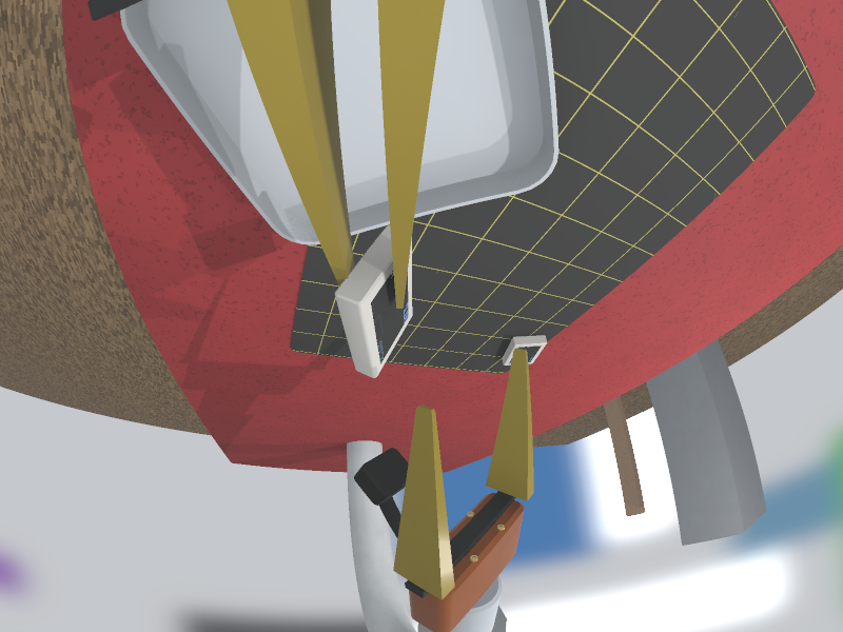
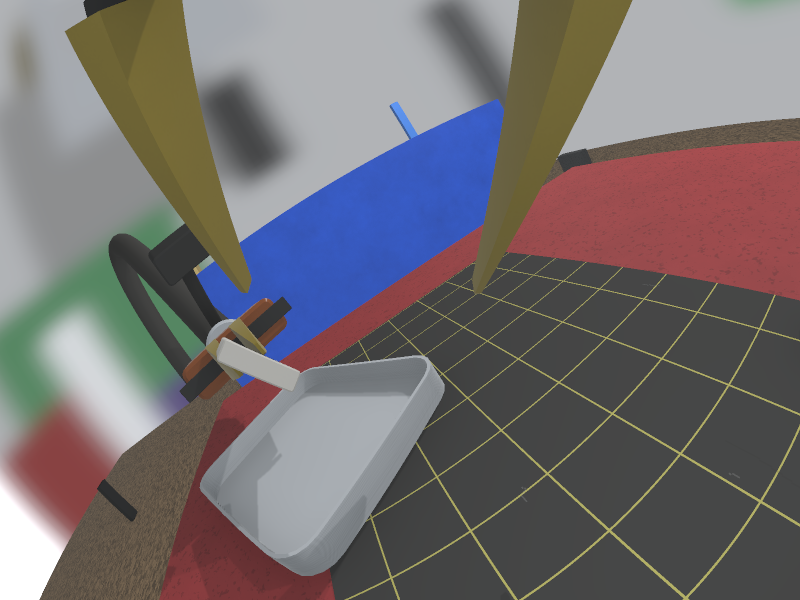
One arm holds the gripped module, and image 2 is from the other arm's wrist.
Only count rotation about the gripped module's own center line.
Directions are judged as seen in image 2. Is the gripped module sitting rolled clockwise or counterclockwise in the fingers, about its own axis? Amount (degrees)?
Counterclockwise, 24.8°
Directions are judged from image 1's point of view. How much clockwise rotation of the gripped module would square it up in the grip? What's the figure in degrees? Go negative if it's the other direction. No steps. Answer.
-24.8
